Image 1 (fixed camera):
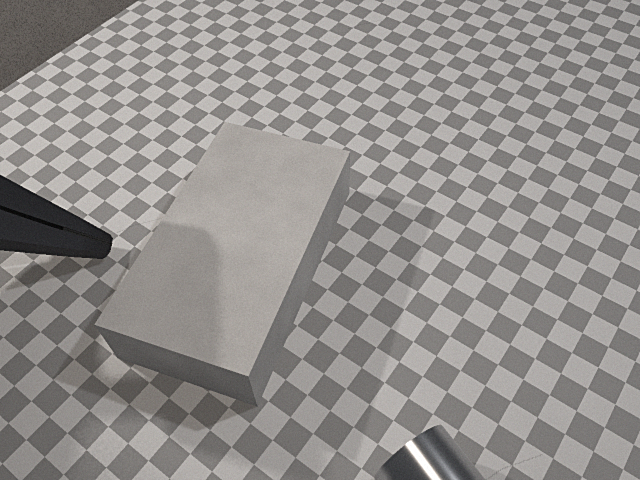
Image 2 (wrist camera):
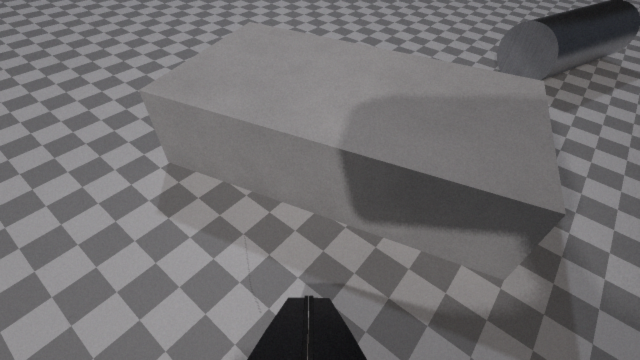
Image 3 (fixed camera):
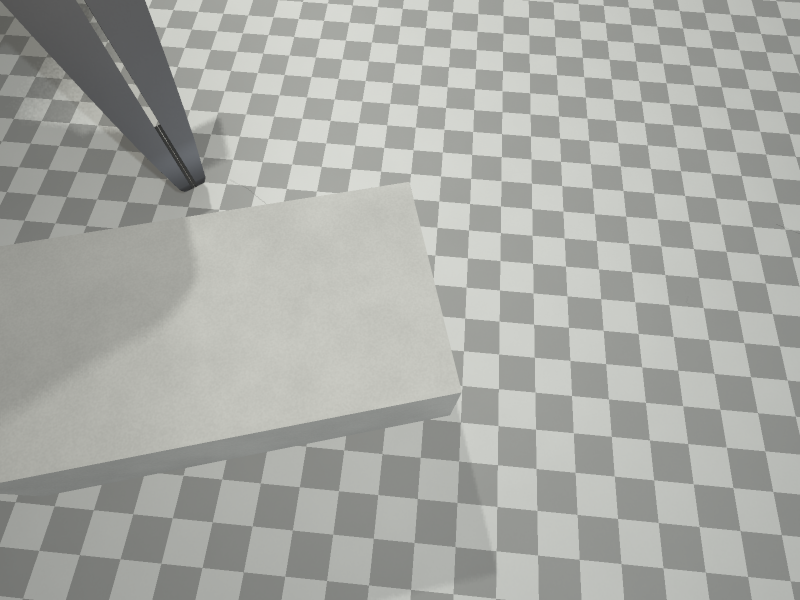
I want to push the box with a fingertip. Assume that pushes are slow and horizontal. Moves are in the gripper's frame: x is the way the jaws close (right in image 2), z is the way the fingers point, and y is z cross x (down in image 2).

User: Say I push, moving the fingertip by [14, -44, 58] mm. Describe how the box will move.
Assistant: It slides along with almost no turn.

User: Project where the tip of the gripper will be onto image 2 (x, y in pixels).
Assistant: [340, 157]

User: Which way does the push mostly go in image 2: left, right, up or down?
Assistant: up

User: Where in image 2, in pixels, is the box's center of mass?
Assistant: [349, 122]

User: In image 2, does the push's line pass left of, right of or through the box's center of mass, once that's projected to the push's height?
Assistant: Through it
